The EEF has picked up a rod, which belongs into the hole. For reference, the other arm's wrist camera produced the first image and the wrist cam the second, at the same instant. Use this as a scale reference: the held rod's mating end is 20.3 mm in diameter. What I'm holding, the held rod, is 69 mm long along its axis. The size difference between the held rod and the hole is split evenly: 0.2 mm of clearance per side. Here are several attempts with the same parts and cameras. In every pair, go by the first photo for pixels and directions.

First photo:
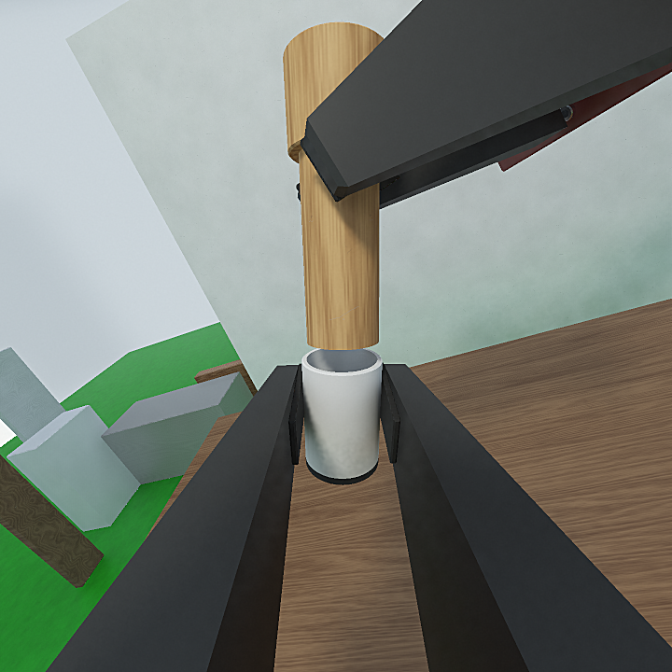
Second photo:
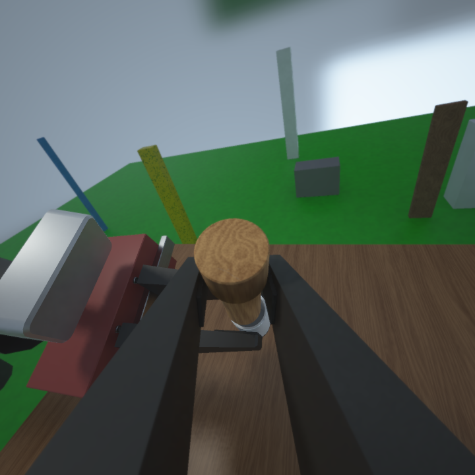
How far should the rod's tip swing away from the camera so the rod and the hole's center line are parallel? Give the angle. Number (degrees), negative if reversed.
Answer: +5.2
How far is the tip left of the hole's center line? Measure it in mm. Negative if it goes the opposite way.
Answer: 0
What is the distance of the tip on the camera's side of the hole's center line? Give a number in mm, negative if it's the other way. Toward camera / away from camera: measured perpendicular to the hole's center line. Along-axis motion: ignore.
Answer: +2
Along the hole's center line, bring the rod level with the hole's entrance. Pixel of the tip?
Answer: (342, 360)
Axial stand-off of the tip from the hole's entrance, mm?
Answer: 6 mm

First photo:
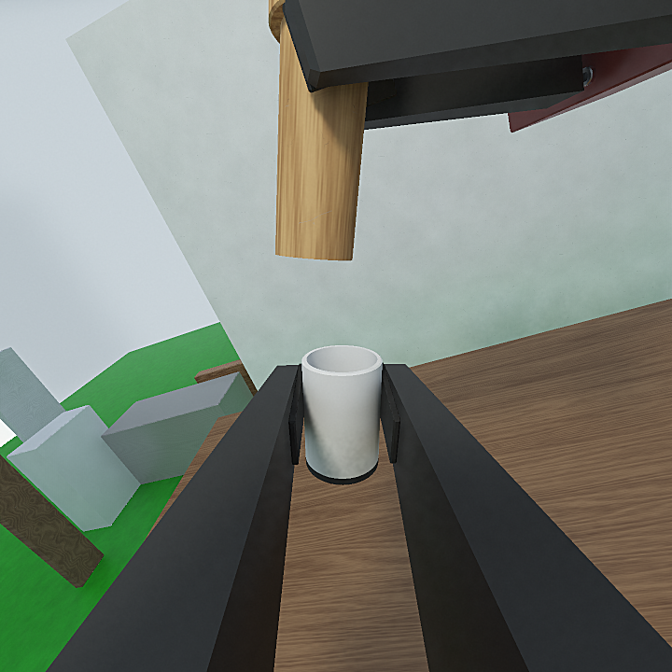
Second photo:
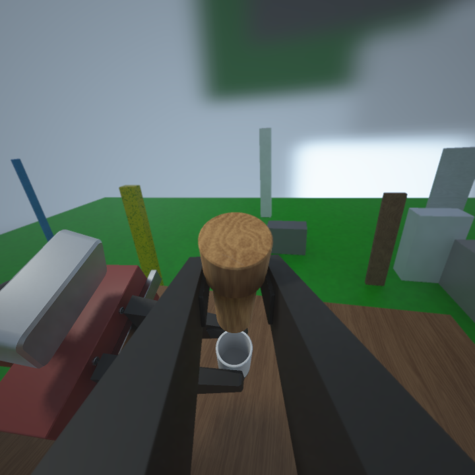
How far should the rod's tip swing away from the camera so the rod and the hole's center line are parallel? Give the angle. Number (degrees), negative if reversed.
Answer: +1.0
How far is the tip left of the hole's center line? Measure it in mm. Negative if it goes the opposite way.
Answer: +7
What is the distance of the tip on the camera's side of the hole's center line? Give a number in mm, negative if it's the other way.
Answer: +1
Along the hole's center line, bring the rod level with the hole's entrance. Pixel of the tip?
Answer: (316, 359)
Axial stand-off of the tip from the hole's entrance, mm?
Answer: 29 mm

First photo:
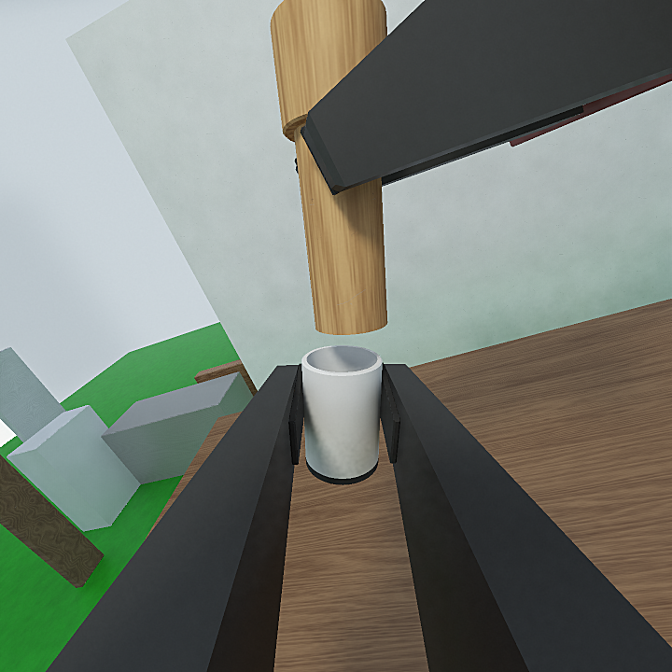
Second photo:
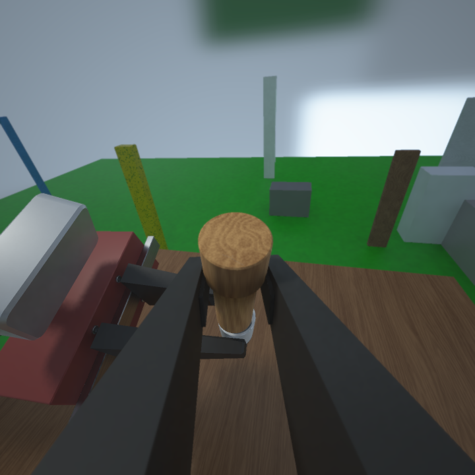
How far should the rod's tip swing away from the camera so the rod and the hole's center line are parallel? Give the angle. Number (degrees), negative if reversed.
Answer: +0.5
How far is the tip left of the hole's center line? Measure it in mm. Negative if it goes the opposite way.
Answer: -3
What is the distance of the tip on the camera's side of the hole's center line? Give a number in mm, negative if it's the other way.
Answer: +1
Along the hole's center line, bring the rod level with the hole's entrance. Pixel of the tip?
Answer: (350, 358)
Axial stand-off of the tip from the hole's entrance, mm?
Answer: 10 mm

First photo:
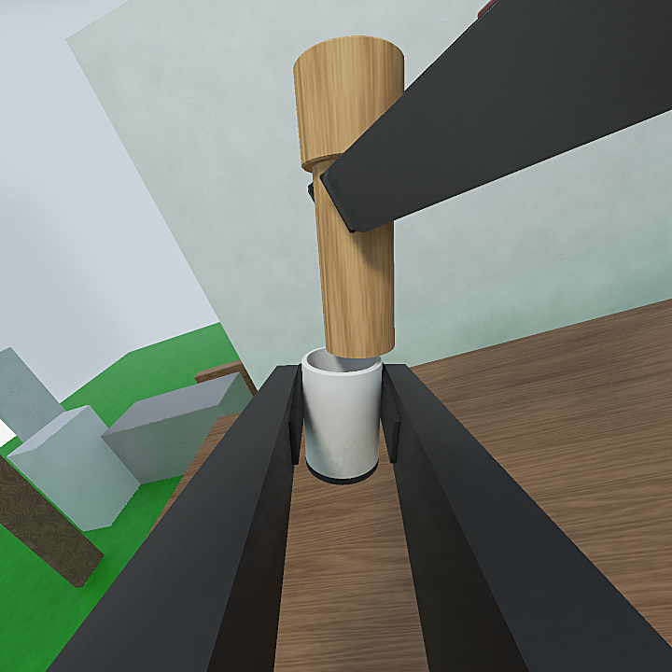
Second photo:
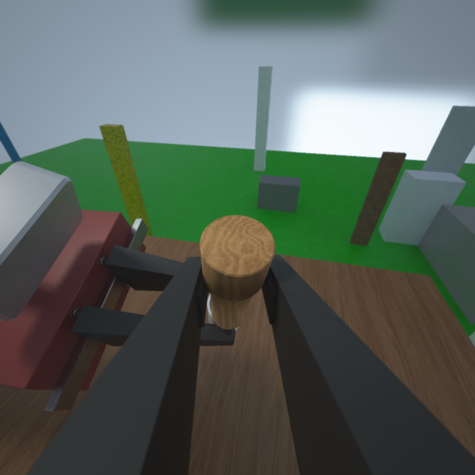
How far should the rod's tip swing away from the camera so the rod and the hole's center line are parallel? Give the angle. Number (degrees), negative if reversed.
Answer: -0.6
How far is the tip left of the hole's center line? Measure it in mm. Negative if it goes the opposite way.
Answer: -5
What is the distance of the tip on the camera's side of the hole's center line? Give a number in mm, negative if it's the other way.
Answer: -2
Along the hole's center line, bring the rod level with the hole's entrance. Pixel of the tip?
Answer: (359, 355)
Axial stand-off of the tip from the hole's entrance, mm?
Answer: 3 mm

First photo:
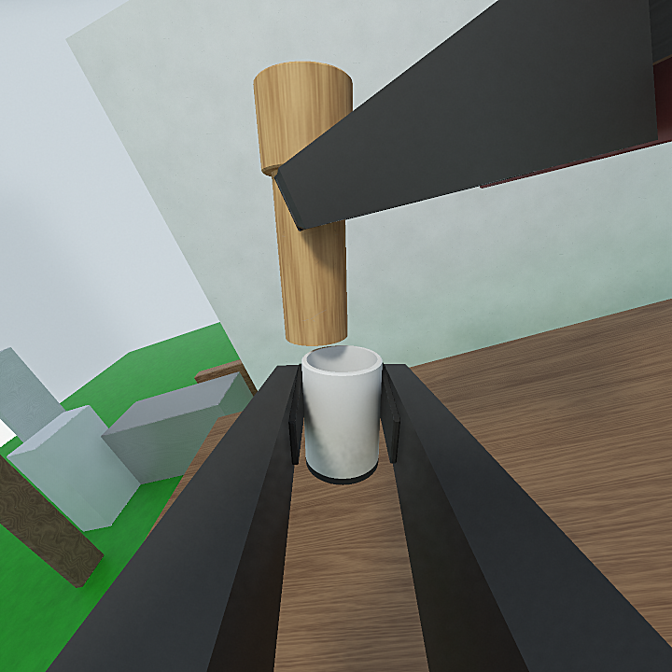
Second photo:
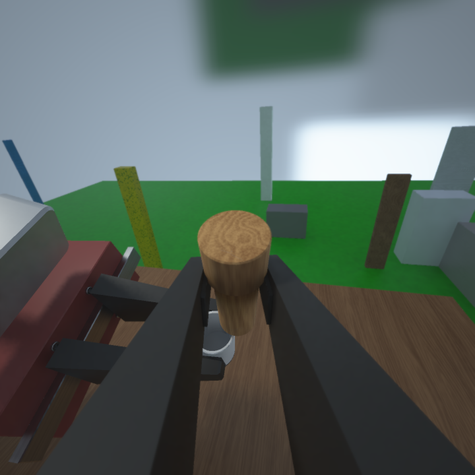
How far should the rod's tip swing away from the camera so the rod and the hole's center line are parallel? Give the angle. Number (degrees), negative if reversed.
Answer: -1.2
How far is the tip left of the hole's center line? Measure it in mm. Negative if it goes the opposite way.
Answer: +8
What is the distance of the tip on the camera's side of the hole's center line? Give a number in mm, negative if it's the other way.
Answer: -13
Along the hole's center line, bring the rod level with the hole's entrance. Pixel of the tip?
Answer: (317, 344)
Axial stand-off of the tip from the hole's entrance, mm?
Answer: 3 mm
